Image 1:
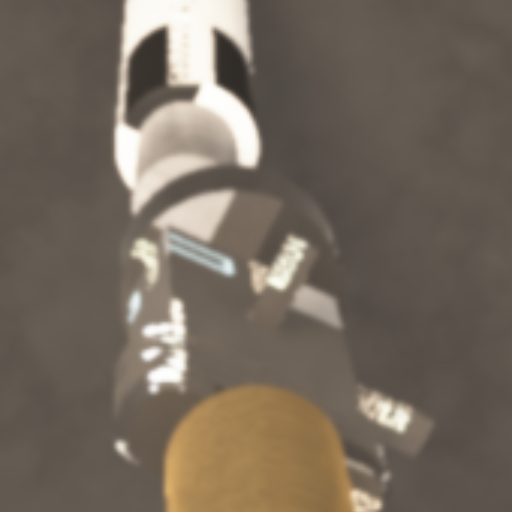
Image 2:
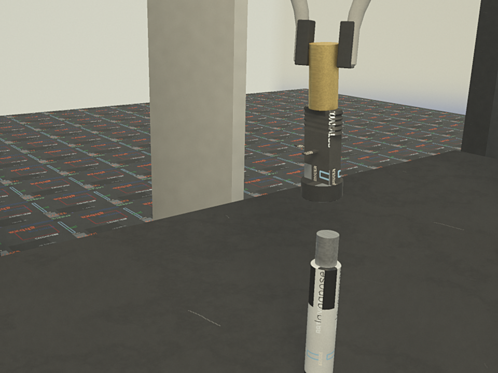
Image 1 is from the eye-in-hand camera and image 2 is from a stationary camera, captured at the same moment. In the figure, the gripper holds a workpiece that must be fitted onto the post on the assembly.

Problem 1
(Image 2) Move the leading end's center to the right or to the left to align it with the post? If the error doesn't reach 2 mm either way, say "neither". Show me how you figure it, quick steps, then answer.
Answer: Leading end at (321, 195), post at (327, 234)
Gap along the axis ≈ 21.9 mm
Pushed straight on, it lands at (319, 234)
Its miss has a component of 8.7 px to the left
Scale that way ≈ 1.9 px/mm
Offset = 8.7 / 1.9 = 4.6 mm
Answer: right
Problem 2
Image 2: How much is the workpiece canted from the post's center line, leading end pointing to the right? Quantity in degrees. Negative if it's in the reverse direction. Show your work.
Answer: Leading end at (321, 195)
50 mm back along its center line: (323, 99)
If it were straight, that would be at (327, 99)
The difference has a component of 4.4 px to the left
At about 2.04 px/mm, that's 4.4 / 2.04 = 2.2 mm
Its rear end leans asin(2.2 / 50) = 3° that way, so its leading end points to the right
Answer: 3
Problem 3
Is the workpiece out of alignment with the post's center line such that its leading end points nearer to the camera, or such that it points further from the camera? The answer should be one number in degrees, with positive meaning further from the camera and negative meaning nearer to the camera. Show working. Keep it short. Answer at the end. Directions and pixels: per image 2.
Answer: If it were straight, the workpiece would be seen about 72° from end-on
It's seen about 70° from end-on
Its rear end leans 72 - 70 = 2° nearer to the camera, so its leading end points further from the camera
Answer: 2
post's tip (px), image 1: (187, 205)
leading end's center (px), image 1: (228, 266)
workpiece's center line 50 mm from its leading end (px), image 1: (257, 489)
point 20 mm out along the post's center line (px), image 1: (188, 281)
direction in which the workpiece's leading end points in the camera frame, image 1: [-0.03, -0.37, 0.93]
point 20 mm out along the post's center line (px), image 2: (330, 198)
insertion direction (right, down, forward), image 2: [-0.03, 0.96, 0.29]
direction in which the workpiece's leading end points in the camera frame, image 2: [0.02, 0.94, 0.33]
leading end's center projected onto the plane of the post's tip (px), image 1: (224, 184)
